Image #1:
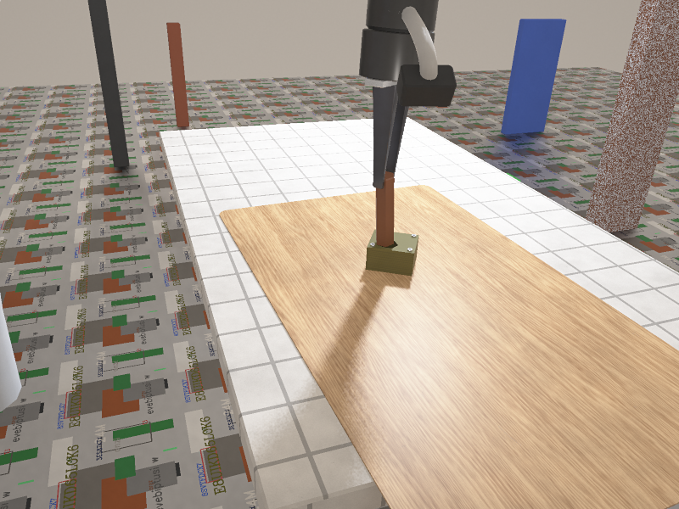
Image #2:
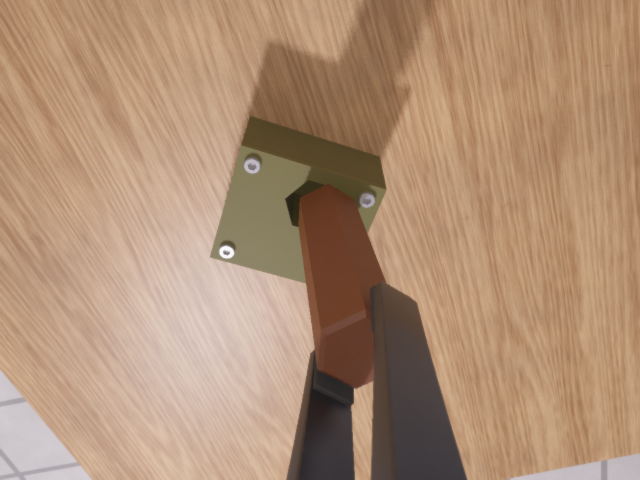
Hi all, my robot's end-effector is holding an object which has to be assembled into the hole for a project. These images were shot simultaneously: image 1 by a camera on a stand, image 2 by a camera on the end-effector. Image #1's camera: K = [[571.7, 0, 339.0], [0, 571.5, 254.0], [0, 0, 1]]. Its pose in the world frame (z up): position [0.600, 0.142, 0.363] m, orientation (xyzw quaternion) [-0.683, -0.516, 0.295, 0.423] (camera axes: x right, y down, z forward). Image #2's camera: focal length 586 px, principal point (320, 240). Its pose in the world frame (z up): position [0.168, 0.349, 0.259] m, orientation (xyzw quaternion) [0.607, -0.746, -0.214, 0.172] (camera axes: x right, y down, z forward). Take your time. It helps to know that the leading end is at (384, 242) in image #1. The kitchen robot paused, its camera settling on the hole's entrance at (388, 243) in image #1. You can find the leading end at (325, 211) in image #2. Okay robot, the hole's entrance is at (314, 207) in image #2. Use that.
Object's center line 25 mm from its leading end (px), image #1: (384, 223)
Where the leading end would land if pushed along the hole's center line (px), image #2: (325, 209)
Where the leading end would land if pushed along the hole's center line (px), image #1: (384, 243)
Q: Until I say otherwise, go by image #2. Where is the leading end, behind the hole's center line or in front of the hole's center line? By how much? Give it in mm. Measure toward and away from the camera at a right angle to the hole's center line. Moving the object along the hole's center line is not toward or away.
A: 1 mm behind
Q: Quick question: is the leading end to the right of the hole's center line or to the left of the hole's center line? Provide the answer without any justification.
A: Right
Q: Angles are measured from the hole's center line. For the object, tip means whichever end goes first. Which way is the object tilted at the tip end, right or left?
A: Left
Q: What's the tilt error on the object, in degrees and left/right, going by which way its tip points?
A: 5.1° left
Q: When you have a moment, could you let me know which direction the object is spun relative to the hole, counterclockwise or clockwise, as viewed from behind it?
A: Clockwise
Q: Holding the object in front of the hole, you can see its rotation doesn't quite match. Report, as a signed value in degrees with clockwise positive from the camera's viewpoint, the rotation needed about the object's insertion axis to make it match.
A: -15.7 degrees
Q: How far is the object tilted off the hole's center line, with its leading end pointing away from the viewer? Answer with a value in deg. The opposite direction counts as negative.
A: 6.6
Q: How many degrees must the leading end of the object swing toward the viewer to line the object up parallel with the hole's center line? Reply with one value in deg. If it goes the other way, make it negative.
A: 6.6
